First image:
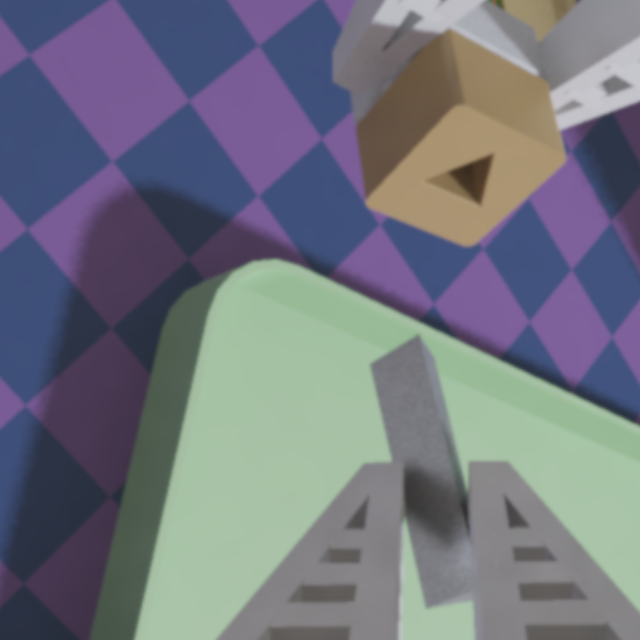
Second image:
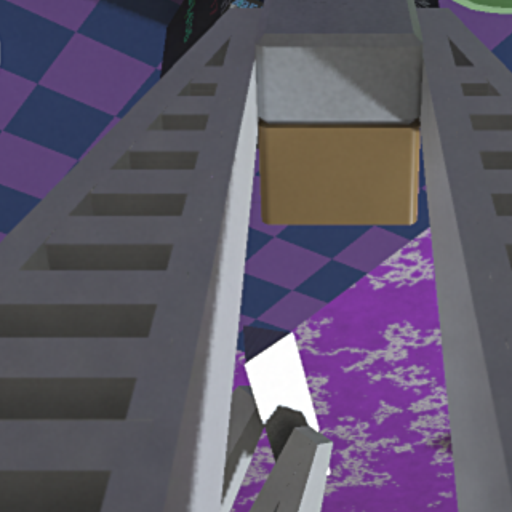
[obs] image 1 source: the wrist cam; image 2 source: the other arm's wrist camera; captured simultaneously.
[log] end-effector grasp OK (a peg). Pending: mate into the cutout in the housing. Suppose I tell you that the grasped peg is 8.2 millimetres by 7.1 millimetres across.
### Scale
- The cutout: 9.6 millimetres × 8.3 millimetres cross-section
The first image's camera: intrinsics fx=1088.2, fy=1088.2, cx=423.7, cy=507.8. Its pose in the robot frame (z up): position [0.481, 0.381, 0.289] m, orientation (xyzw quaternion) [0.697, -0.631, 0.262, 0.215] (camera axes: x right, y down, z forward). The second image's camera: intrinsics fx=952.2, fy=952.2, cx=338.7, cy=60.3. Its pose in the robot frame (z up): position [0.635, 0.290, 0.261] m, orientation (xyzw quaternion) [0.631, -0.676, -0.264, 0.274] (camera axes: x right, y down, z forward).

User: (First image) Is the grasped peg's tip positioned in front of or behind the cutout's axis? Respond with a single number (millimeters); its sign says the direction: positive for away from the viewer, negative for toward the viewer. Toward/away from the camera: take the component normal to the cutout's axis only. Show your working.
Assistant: The first image: tip at [407, 351], cutout at [465, 181]
The second image: tip at [260, 340], cutout at [339, 182]
Let g be the gap along the axis, d the offset away from the first image's camera, and s the offset to the right in the first image
s ≈ -10.4 mm
In the first image it looks 17.1 mm out along the axis: 0.76 g + 0.65 d + 0.03 s = 17.1
In the second image it looks 22.5 mm out along the axis: 0.87 g - 0.35 d + 0.34 s = 22.5
Solving: g = 27.7 mm, d = -5.6 mm
Answer: -5.6
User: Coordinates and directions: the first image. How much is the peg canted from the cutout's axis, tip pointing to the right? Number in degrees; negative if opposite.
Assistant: -4
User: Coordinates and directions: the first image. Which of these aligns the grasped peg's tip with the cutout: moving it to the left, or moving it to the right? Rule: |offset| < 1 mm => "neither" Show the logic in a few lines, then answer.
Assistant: Tip at [407, 351], cutout at [465, 181]
Gap along the axis ≈ 27.8 mm
Pushed straight in, it lands at [379, 167]
Its miss has a component of 81.6 px to the left
Scale that way ≈ 7.82 px/mm
Offset = 81.6 / 7.82 = 10.4 mm
Answer: right
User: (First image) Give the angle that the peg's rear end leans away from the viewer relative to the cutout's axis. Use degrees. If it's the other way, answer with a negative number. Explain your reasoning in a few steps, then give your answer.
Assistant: If it were straight, the peg would be seen about 57° from end-on
It's seen about 67° from end-on
Its rear end leans 67 - 57 = 10° away from the viewer, so its tip points toward the viewer
Answer: 10
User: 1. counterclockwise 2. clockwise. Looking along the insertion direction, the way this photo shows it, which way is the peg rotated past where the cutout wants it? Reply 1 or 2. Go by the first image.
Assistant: 1
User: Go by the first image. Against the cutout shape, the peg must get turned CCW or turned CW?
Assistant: CW
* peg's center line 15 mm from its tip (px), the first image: [436, 473]
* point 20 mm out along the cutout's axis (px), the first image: [489, 307]
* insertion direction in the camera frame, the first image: [-0.13, -0.90, 0.42]
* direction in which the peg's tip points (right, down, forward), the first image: [-0.22, -0.94, 0.25]
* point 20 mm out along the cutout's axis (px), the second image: [339, 310]
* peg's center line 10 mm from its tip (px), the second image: [274, 390]
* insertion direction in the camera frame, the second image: [0.00, -0.93, -0.38]
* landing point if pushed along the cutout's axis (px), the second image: [253, 169]
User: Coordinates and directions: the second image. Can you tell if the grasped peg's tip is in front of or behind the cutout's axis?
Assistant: behind
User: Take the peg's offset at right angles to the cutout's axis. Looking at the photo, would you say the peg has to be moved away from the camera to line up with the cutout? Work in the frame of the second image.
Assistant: No
